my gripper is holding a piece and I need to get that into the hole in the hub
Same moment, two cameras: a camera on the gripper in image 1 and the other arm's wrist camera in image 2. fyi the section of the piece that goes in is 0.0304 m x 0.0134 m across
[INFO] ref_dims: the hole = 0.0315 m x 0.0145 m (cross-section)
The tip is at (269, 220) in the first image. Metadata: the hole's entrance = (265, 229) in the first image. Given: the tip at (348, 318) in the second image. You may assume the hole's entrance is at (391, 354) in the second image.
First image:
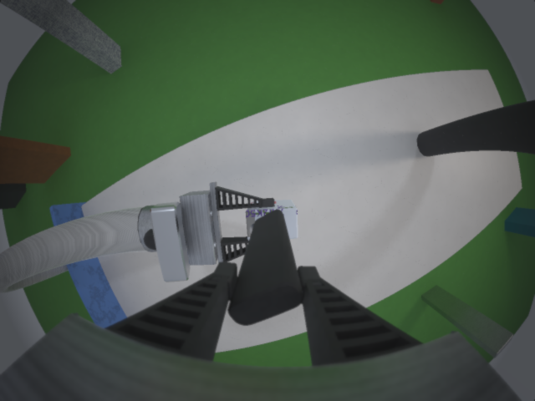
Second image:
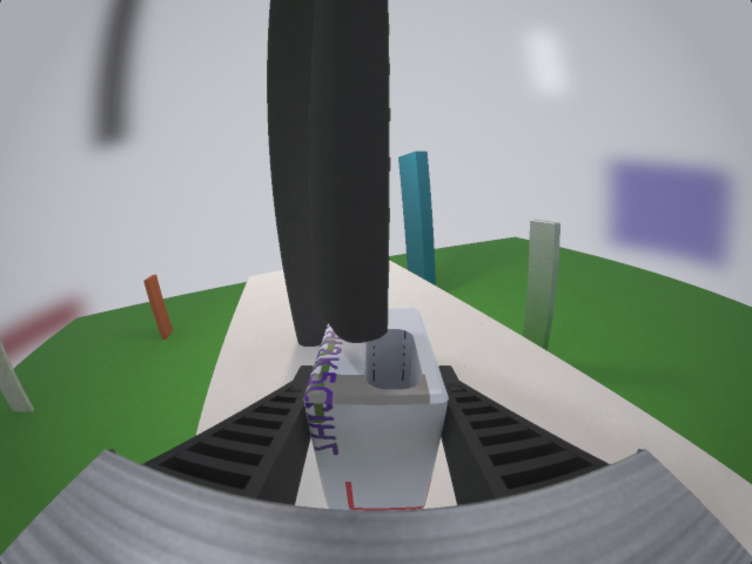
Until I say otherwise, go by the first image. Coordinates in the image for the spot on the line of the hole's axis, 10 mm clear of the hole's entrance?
(264, 232)

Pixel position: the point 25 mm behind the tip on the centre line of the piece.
(268, 227)

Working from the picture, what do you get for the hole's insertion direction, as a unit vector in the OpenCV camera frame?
[0.02, -0.15, 0.99]

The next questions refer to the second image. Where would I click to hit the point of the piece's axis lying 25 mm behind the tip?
(345, 229)

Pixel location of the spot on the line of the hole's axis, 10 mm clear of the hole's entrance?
(392, 321)

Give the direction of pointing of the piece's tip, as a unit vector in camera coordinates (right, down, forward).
[0.00, 0.95, 0.30]

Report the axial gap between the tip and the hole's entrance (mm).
8

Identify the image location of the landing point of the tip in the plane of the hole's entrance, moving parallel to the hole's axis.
(349, 345)

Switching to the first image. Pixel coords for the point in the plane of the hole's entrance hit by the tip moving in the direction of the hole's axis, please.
(269, 218)

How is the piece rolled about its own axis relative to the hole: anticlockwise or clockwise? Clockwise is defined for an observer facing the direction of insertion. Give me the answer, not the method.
Anticlockwise

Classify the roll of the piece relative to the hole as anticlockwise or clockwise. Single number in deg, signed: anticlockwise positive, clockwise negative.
25.6

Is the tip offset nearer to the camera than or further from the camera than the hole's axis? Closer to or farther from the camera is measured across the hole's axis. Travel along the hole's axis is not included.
Nearer

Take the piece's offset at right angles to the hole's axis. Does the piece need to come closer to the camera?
No.

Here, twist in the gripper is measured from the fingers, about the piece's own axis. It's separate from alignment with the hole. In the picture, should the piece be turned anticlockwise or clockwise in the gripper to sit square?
clockwise

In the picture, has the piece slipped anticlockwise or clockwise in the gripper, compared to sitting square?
anticlockwise

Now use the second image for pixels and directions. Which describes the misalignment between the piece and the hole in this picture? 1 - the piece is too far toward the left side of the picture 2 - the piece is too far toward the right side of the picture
1

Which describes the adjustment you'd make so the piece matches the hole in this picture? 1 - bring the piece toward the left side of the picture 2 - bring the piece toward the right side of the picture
2
